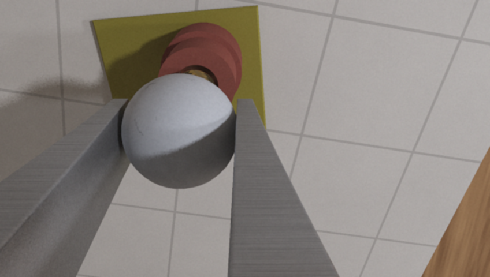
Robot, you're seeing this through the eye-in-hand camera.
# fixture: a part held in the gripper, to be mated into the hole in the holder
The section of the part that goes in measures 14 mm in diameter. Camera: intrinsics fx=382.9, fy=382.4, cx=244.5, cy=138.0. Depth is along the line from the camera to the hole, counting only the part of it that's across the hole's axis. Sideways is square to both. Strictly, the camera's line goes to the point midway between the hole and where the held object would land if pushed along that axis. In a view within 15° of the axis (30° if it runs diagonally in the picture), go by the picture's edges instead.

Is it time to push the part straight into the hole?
Yes. It's lined up and straight, so slide it straight in.
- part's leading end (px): (195, 89)
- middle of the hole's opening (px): (196, 86)
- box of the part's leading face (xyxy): [174, 69, 215, 108]
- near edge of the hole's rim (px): (203, 66)
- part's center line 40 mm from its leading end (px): (175, 147)
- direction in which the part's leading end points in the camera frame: [0.00, -0.46, 0.89]
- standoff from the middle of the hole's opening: 3.0 mm
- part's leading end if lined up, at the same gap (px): (195, 89)
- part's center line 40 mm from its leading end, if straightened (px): (175, 147)
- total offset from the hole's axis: 0.1 mm
